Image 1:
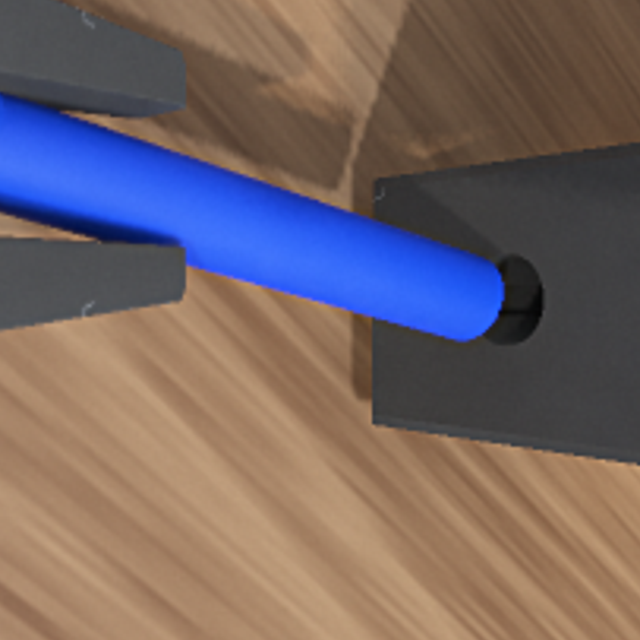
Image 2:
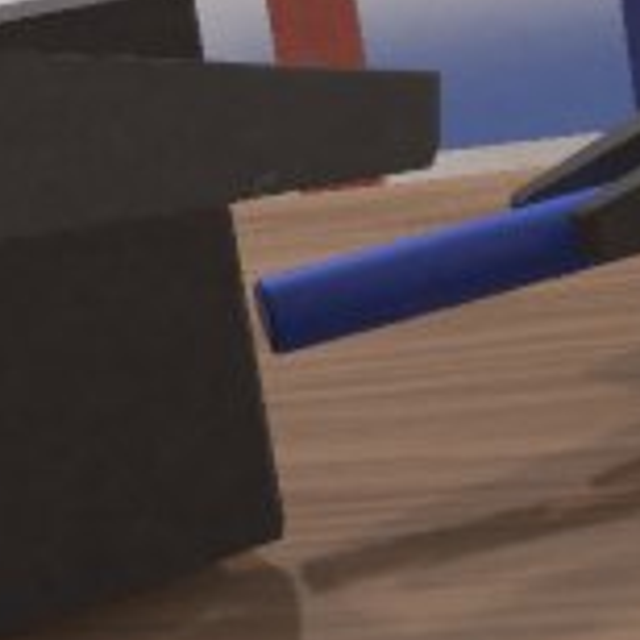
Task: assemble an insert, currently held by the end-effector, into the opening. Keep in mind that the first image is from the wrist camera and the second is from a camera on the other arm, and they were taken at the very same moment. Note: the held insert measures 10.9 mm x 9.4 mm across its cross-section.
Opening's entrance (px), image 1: (505, 299)
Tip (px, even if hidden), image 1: (470, 299)
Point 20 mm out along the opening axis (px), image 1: (373, 299)
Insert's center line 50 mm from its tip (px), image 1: (81, 178)
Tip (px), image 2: (262, 312)
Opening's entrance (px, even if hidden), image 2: (212, 341)
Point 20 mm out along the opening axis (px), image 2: (342, 304)
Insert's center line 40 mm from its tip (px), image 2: (531, 239)
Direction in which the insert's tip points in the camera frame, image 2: [-0.94, 0.24, -0.23]
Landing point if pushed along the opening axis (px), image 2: (210, 327)
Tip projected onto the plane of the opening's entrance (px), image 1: (519, 299)
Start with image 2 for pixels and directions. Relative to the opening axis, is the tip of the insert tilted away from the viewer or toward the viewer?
Away
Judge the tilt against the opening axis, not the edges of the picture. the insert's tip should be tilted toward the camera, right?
yes
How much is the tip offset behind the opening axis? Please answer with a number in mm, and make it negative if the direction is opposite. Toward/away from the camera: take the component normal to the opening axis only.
-1
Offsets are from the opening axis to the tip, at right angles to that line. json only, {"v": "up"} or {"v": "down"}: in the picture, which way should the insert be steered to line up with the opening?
{"v": "down"}
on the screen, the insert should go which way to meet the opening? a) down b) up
a
